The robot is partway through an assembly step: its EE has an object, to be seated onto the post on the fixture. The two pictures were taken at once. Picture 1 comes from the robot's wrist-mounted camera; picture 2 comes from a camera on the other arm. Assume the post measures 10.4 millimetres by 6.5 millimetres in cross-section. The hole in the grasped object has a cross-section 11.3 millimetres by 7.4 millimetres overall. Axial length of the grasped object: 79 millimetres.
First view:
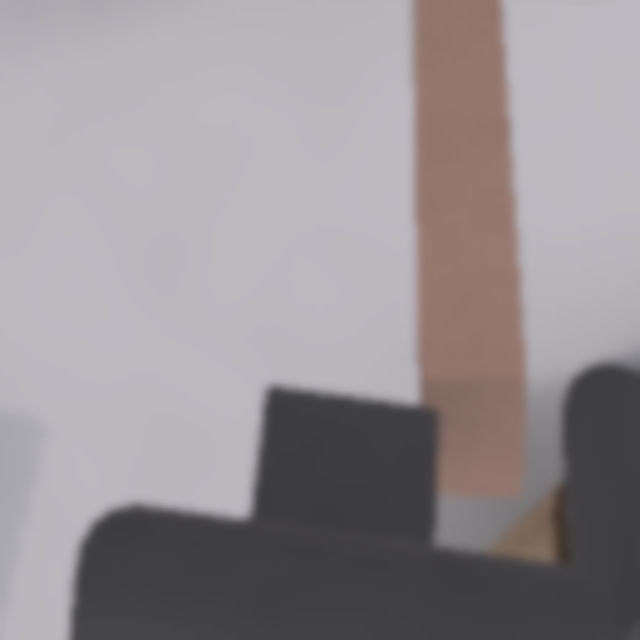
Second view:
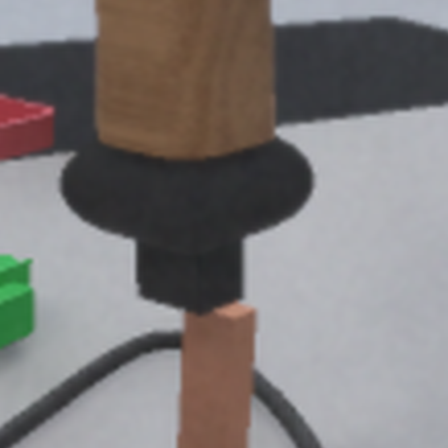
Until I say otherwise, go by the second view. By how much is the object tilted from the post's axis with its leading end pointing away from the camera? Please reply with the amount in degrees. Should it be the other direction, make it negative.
1
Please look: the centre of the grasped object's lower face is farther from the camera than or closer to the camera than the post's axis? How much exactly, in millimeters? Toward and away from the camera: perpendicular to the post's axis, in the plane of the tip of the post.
6.6 mm closer
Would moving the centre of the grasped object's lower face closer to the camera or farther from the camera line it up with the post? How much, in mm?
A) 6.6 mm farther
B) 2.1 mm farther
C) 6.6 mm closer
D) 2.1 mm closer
A
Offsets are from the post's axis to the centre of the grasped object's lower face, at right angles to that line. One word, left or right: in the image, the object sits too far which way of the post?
left
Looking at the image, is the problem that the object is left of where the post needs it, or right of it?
It's left of it.
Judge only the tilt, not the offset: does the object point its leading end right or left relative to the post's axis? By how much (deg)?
4 degrees right
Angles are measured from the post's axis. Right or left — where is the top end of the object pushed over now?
It is pushed over to the left.
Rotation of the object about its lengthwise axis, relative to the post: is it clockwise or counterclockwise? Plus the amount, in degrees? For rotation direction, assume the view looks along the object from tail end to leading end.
5 degrees clockwise
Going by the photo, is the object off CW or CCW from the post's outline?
It's off 5° CW.
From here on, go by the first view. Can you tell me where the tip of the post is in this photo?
(473, 438)
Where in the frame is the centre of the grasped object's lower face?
(341, 480)
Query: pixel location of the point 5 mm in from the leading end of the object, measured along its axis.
(335, 551)
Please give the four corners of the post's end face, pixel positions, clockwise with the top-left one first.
(423, 377), (528, 380), (521, 497), (419, 494)
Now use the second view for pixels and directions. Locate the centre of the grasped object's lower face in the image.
(190, 298)
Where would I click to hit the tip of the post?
(220, 305)
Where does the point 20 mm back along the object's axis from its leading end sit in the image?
(187, 180)
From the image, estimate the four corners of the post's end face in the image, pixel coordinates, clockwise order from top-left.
(184, 302), (208, 294), (257, 308), (234, 318)
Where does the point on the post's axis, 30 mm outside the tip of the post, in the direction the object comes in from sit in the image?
(231, 131)
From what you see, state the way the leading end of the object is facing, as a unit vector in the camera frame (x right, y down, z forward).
[-0.01, 0.94, 0.34]
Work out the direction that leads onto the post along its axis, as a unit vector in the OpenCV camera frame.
[-0.08, 0.94, 0.32]
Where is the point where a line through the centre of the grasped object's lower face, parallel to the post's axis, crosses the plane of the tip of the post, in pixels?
(189, 317)
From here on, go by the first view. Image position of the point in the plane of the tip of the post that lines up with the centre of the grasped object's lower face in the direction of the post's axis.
(341, 433)
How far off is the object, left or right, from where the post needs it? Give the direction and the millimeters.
8.3 mm left
